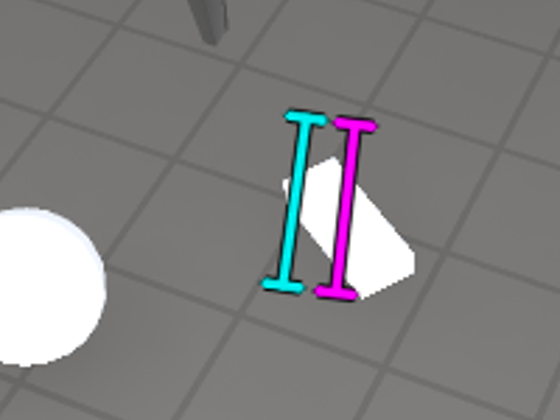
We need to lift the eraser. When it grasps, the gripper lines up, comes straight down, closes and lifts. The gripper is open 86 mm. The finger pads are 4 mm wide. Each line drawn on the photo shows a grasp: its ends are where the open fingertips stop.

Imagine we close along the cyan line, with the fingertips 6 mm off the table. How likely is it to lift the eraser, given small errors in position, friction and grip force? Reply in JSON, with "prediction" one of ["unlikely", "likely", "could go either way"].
{"prediction": "unlikely"}
